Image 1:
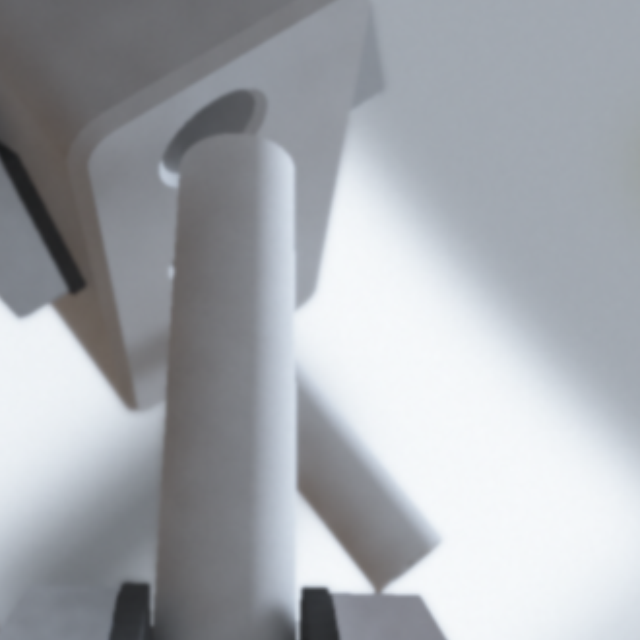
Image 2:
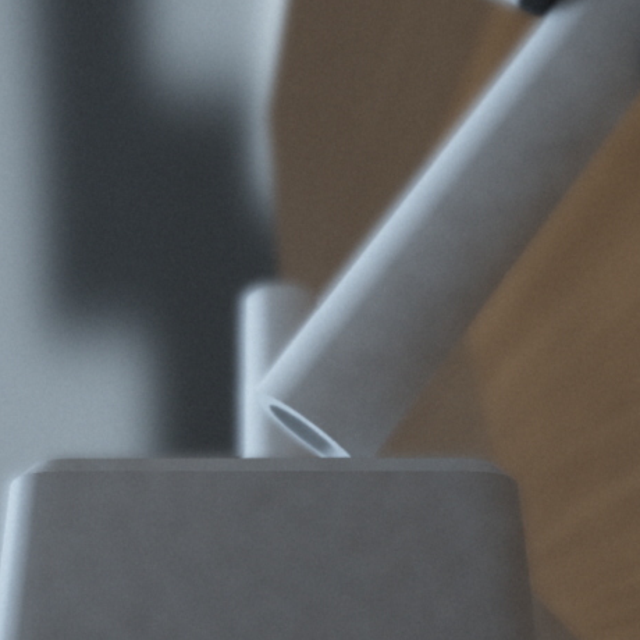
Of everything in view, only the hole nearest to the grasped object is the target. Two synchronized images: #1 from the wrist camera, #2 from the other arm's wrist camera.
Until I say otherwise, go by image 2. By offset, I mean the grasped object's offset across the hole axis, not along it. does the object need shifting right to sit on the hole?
no

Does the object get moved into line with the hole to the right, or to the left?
left

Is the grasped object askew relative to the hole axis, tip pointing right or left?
Left

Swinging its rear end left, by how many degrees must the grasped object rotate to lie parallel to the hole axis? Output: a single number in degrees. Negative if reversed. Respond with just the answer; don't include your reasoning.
38

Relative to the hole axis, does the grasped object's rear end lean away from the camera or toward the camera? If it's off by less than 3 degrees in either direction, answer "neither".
Toward

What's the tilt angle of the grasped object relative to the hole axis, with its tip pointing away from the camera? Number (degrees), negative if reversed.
7
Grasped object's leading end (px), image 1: (236, 170)
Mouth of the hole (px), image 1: (214, 138)
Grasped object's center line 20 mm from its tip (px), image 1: (231, 347)
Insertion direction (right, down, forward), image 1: [-0.60, -0.74, 0.32]
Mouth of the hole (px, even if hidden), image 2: (295, 495)
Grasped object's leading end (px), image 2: (305, 433)
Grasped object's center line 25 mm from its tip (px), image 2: (474, 212)
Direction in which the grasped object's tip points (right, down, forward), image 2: [-0.61, 0.77, -0.19]
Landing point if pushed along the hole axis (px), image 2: (307, 492)
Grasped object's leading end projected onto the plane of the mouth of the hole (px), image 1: (207, 136)

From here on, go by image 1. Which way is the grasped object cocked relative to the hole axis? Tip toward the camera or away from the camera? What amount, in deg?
Away, 23 degrees

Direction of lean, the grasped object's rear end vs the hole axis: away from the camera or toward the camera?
Toward
